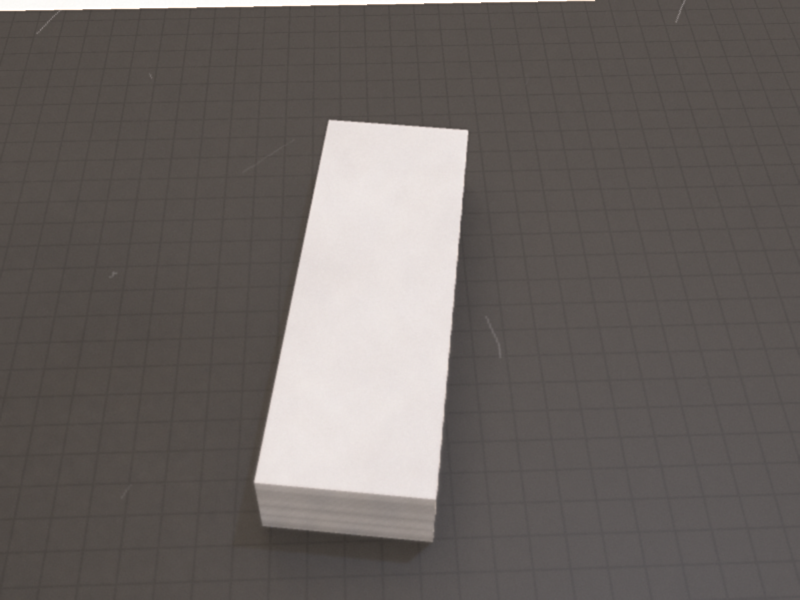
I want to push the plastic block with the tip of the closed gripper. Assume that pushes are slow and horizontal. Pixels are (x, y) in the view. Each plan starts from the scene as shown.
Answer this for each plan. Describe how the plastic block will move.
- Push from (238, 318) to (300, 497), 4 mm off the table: It slides, and turns counterclockwise by about 15° (seen from above).
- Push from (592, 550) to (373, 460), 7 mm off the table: It slides, and turns clockwise by about 20° (seen from above).
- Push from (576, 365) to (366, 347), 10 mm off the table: It slides, and turns clockwise by about 25° (seen from above).
